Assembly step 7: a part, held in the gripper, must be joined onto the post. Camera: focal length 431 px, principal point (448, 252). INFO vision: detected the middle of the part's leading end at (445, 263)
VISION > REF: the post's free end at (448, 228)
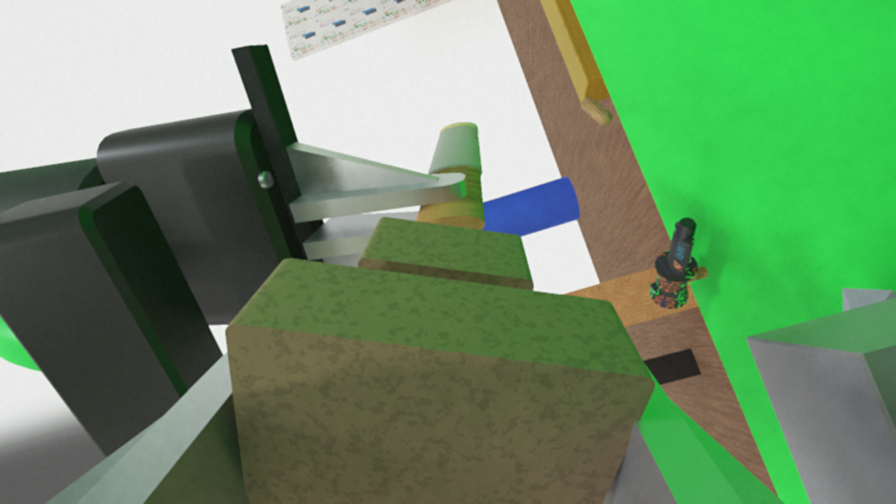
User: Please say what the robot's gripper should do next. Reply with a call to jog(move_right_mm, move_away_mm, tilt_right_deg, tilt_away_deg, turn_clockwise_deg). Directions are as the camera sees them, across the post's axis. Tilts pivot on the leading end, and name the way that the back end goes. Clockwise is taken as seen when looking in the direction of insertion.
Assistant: jog(-0.2, 0.1, 0, 0, -17)
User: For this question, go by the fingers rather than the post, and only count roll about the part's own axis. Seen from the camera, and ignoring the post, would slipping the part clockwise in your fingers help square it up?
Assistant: No
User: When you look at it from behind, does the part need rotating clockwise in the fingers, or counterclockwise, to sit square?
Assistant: counterclockwise
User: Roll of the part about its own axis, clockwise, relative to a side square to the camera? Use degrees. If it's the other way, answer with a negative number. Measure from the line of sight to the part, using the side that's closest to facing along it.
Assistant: 2.1
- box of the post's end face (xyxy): [413, 215, 484, 241]
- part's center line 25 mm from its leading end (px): (439, 331)
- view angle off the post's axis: 23.3°
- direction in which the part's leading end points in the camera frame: [0.04, -0.44, 0.90]
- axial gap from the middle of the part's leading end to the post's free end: 19.4 mm
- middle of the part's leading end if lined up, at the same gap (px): (444, 263)
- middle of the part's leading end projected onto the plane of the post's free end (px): (449, 228)
